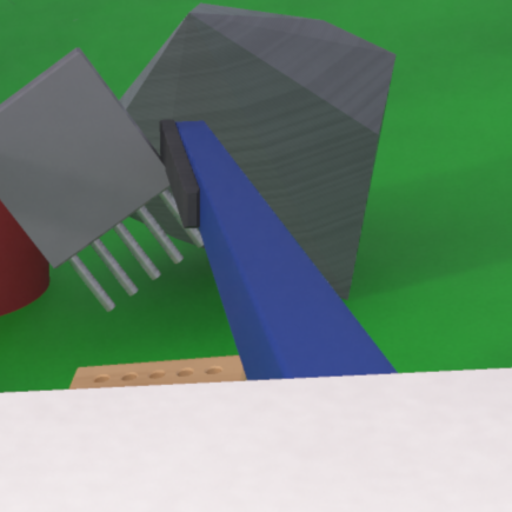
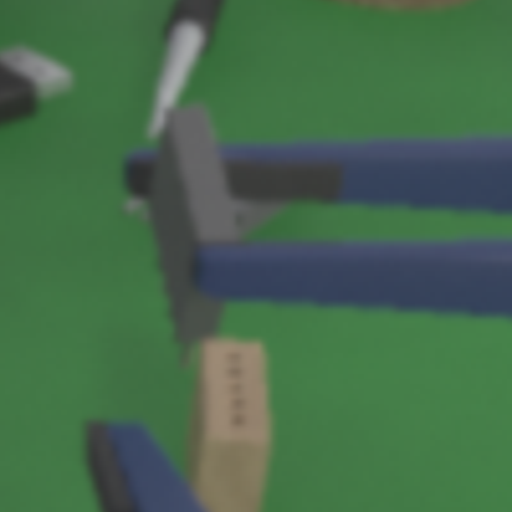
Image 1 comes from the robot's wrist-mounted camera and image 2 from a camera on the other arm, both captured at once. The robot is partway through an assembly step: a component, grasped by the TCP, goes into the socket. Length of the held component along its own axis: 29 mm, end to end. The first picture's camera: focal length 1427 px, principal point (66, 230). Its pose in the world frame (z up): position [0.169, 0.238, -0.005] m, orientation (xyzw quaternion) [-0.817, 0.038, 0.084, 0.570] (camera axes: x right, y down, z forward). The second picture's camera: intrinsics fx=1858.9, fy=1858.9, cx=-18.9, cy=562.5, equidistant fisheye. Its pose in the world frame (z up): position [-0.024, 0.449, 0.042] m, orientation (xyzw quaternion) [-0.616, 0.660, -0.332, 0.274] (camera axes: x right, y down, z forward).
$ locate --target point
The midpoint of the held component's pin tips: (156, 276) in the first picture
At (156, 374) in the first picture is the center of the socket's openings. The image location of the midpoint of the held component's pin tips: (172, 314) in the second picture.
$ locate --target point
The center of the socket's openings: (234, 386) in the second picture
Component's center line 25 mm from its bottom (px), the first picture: (36, 118)
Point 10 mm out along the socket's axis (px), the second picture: (244, 317)
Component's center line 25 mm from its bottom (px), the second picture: (198, 193)
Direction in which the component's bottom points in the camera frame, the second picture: [-0.02, 0.41, 0.91]
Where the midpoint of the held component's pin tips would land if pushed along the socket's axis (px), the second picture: (164, 379)
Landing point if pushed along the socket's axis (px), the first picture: (167, 342)
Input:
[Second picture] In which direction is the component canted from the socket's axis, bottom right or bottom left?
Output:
Left
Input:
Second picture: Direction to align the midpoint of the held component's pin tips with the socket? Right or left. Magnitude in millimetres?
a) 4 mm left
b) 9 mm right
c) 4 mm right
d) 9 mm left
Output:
b
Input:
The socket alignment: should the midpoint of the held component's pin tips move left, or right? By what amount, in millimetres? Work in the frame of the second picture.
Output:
Right, 9 mm
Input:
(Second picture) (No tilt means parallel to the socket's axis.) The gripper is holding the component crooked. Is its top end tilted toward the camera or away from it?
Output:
toward
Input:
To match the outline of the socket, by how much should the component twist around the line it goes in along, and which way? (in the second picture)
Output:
Clockwise, 14°.
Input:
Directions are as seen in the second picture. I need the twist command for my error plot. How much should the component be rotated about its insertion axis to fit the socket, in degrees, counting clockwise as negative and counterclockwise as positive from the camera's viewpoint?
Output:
-14°
